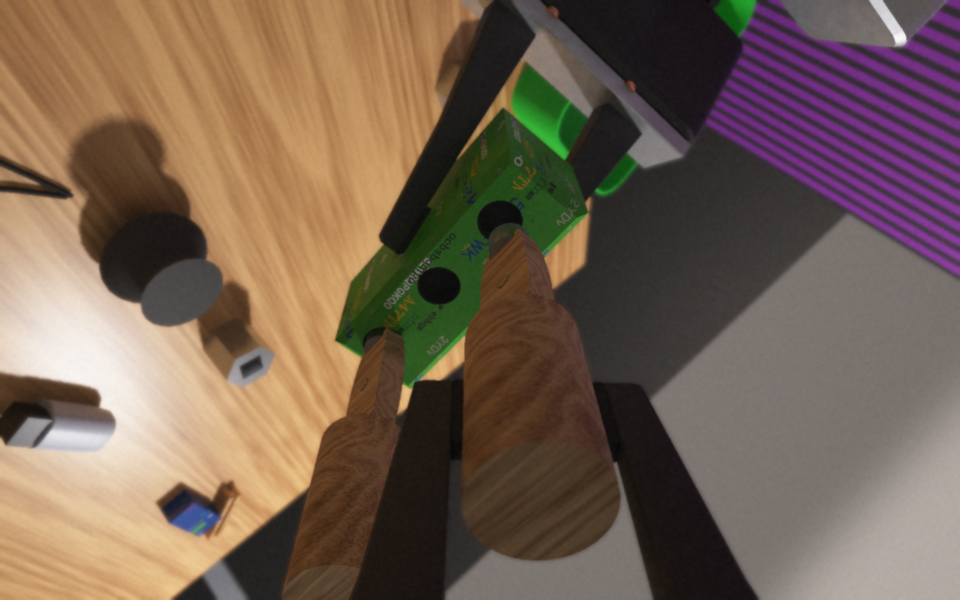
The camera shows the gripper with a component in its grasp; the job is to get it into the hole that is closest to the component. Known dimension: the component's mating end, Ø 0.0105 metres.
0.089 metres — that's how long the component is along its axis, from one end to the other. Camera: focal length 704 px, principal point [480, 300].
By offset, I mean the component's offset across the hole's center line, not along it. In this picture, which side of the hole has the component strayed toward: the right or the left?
It has strayed toward the right.

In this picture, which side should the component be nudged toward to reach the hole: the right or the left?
It should be nudged toward the left.

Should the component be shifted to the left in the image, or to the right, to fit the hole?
It should be shifted to the left.

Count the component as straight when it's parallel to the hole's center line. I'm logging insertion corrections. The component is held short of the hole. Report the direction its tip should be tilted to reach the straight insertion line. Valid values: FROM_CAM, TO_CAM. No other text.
TO_CAM

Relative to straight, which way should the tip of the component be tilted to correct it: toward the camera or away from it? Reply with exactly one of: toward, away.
toward

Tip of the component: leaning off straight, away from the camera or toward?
Away
